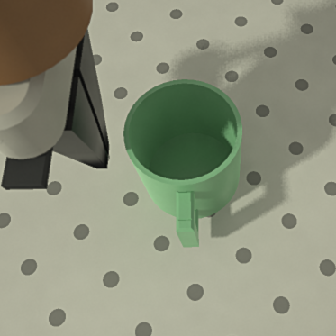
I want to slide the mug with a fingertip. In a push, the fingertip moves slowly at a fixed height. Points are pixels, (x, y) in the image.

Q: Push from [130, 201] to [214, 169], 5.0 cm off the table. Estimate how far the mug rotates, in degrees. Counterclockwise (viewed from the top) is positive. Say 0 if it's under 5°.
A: 24
